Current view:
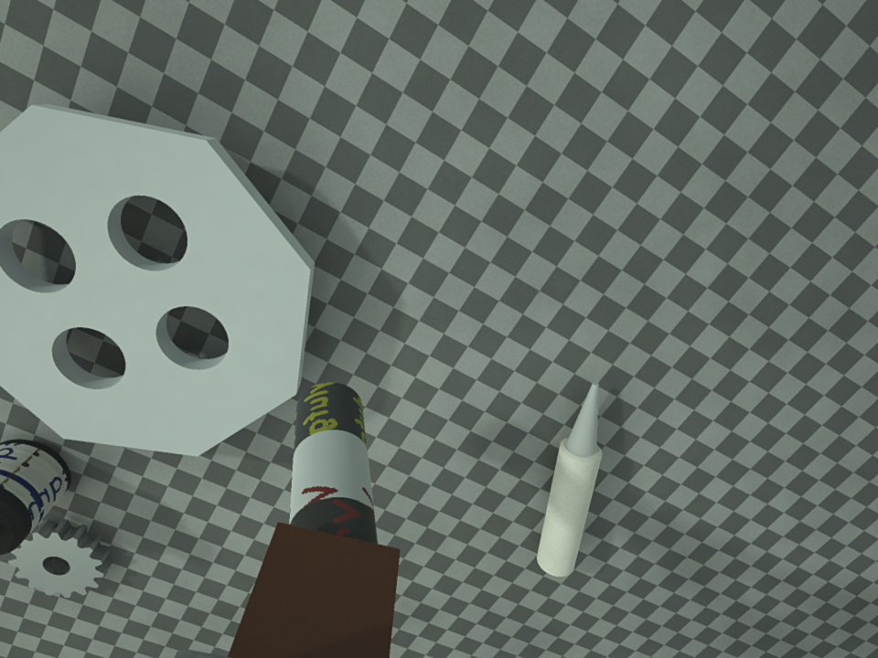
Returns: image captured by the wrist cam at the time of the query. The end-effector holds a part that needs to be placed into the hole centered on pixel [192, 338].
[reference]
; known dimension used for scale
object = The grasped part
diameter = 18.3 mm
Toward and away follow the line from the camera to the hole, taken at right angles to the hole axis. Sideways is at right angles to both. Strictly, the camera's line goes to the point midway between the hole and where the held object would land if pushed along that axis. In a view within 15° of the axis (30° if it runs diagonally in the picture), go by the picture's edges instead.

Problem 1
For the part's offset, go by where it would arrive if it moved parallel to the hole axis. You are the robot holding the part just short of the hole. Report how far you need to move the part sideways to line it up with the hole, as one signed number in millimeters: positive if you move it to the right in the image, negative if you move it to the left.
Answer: -43 mm
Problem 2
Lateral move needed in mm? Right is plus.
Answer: -43 mm
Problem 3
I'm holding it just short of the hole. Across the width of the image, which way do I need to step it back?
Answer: To the left.
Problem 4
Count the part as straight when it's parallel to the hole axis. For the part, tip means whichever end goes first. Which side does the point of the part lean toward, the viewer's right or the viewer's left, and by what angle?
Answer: The viewer's left, 11°
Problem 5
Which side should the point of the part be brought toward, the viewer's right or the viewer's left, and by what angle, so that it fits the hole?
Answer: The viewer's right, 11°
